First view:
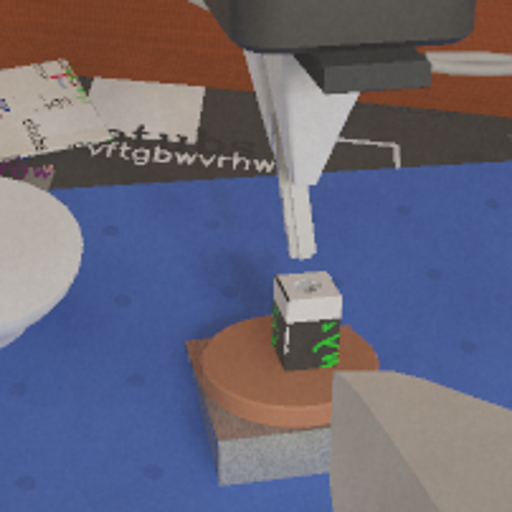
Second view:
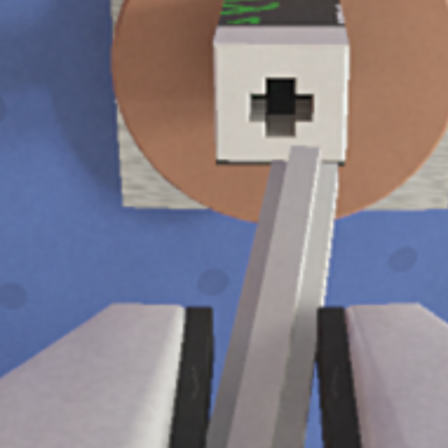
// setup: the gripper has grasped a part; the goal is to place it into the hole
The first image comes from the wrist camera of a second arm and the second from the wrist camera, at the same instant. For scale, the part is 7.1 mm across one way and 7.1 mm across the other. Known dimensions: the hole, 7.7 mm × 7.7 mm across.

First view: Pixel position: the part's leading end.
(302, 254)

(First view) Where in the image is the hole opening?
(307, 285)

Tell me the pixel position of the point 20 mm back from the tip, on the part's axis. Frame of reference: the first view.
(293, 186)

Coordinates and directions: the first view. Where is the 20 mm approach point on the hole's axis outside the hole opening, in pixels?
(310, 222)

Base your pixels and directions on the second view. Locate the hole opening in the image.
(280, 108)

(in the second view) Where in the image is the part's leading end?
(305, 173)

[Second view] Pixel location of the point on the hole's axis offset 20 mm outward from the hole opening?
(279, 186)

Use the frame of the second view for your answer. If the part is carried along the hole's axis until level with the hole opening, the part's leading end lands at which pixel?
(303, 129)

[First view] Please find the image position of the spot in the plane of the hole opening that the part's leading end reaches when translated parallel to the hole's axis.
(300, 290)

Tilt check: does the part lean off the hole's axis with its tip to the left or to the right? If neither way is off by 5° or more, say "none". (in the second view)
Right

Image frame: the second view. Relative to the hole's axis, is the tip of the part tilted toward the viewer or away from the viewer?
Toward

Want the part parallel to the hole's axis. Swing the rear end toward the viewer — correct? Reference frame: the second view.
Yes

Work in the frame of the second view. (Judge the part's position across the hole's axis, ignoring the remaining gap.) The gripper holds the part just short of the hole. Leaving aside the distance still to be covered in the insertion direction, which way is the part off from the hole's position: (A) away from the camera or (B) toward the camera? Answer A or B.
A

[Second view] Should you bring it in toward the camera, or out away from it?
In toward the camera

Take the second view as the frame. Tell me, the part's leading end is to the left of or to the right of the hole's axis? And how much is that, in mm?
Right, 2.7 mm

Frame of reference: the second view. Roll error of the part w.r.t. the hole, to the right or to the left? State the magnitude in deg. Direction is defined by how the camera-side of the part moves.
0°

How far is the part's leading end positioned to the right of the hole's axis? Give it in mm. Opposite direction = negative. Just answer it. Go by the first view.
-1.9

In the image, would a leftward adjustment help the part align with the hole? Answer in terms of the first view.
No
